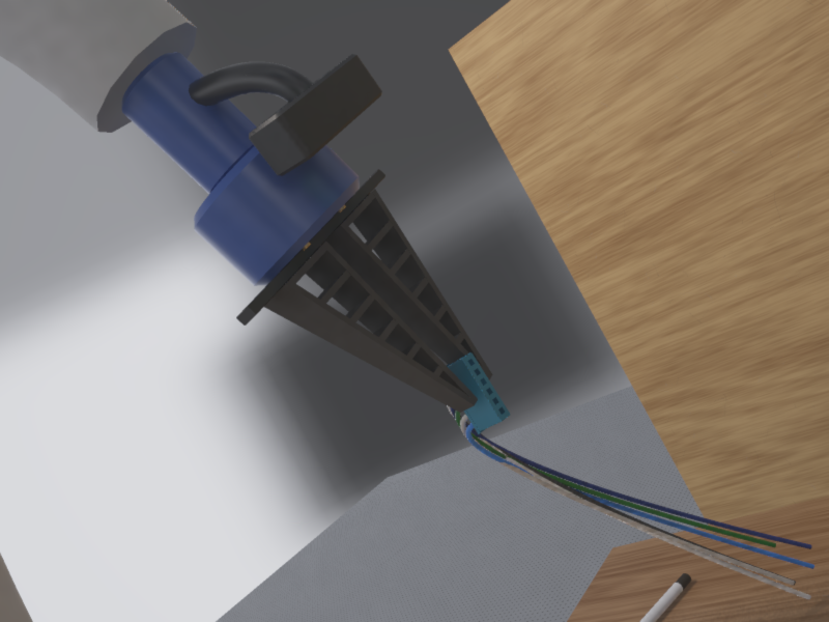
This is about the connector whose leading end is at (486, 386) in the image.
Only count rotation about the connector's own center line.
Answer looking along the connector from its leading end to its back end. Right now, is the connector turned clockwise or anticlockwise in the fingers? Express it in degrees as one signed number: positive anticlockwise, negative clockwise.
-18.4
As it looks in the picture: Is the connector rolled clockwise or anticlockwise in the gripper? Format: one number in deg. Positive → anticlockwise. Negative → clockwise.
-18.4
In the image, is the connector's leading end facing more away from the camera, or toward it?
toward
